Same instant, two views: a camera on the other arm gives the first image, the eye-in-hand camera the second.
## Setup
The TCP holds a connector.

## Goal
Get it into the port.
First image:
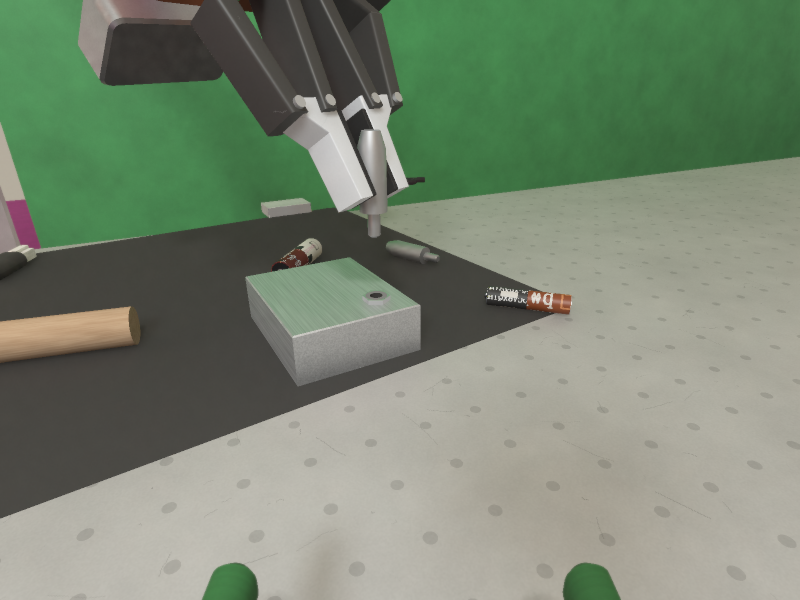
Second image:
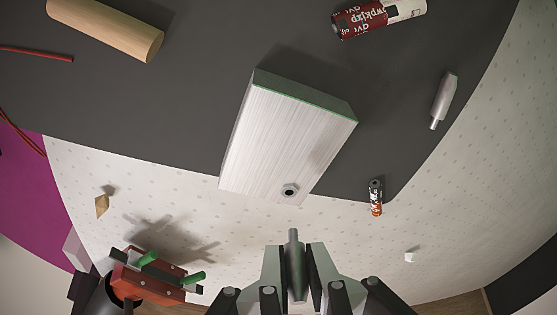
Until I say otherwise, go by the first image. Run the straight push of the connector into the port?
Yes. It's lined up and straight, so slide it straight in.
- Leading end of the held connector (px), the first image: (374, 236)
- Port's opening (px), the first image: (376, 295)
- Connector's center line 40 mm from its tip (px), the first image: (371, 139)
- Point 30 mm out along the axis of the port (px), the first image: (374, 231)
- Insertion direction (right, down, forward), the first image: [0.01, 0.91, 0.41]
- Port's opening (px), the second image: (289, 192)
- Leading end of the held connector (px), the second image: (292, 229)
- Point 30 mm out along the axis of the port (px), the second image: (292, 232)
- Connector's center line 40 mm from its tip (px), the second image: (298, 296)
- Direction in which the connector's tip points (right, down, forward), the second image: [-0.03, -0.66, 0.75]
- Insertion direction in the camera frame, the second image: [-0.04, -0.66, 0.75]
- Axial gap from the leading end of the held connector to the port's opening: 27.9 mm
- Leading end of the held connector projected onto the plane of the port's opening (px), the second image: (289, 192)
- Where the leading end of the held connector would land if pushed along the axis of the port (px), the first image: (376, 295)
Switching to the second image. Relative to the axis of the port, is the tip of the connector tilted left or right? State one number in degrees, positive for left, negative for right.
0
